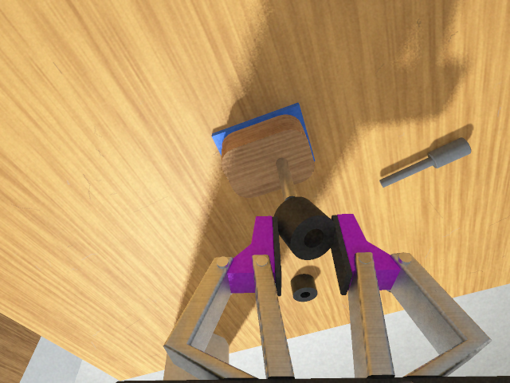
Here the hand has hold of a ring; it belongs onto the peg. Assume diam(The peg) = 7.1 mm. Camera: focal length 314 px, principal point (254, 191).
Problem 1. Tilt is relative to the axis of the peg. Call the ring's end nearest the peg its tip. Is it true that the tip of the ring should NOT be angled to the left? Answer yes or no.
yes

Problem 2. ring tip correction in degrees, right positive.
17

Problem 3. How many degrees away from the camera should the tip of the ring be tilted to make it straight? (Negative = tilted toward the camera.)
-11°

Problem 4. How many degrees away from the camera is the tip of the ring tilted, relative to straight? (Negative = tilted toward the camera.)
11°

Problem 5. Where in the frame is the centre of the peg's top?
(291, 201)

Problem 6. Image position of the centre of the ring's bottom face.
(294, 217)

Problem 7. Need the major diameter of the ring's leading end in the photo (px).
45 px

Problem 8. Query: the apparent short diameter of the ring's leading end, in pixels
36 px

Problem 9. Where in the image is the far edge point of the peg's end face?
(292, 206)

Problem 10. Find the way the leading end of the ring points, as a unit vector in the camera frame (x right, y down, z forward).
[-0.31, -0.38, 0.87]

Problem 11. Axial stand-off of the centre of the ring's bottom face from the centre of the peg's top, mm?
12.2 mm

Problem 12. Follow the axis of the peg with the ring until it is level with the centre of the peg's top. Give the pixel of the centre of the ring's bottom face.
(290, 200)
